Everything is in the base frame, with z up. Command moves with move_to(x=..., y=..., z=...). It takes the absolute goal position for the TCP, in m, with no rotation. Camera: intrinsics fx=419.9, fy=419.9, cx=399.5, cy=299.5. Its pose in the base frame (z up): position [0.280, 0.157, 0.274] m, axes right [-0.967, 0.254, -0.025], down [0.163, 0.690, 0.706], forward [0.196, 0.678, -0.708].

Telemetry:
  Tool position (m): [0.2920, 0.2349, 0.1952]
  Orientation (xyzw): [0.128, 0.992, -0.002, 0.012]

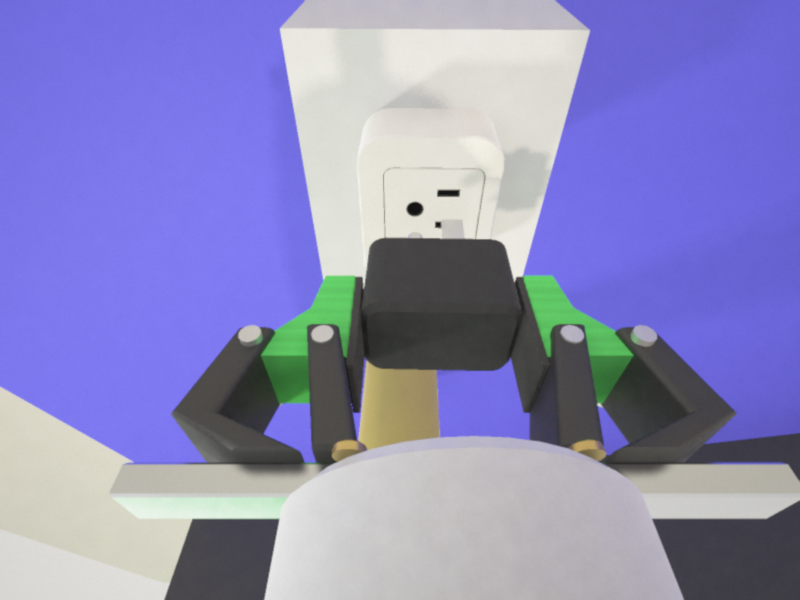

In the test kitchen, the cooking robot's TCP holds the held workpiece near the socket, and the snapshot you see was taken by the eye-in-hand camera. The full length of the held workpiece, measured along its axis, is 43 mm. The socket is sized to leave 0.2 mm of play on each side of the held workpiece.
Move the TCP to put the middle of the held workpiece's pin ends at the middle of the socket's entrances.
move_to(x=0.2920, y=0.2349, z=0.1792)

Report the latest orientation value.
[0.128, 0.992, -0.002, 0.012]

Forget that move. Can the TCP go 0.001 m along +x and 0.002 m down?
move_to(x=0.2930, y=0.2349, z=0.1932)
